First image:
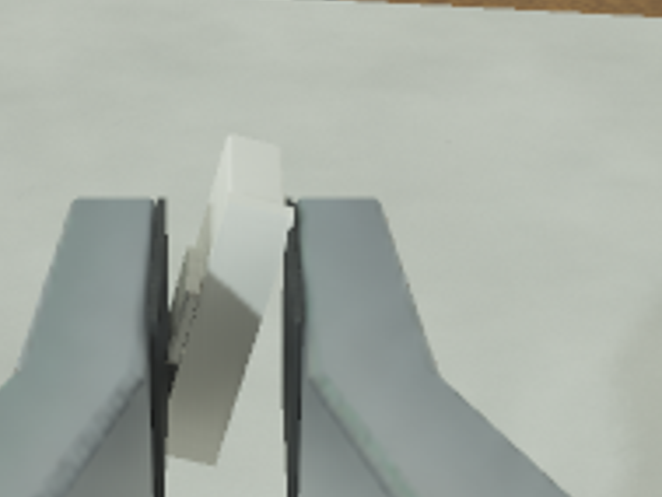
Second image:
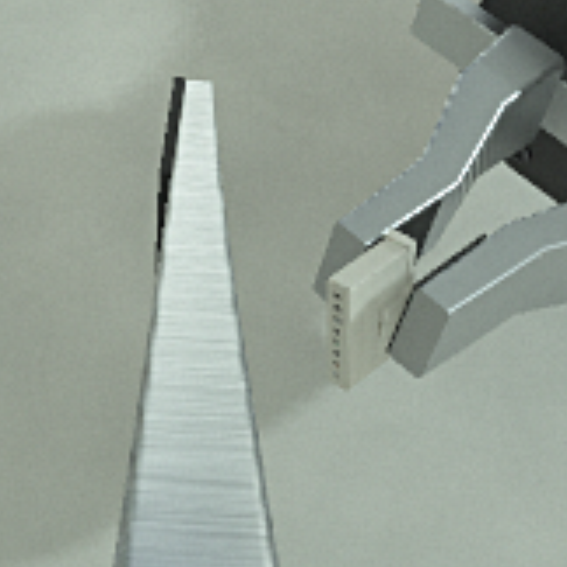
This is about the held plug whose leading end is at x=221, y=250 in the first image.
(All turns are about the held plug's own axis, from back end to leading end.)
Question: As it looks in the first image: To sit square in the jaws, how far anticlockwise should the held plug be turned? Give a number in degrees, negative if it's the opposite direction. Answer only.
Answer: +15
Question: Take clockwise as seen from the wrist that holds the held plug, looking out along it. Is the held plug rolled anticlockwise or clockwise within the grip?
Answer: Clockwise
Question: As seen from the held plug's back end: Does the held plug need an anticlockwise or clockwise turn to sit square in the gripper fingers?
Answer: Anticlockwise
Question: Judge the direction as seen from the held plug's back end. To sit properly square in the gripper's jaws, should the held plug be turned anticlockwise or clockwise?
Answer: Anticlockwise
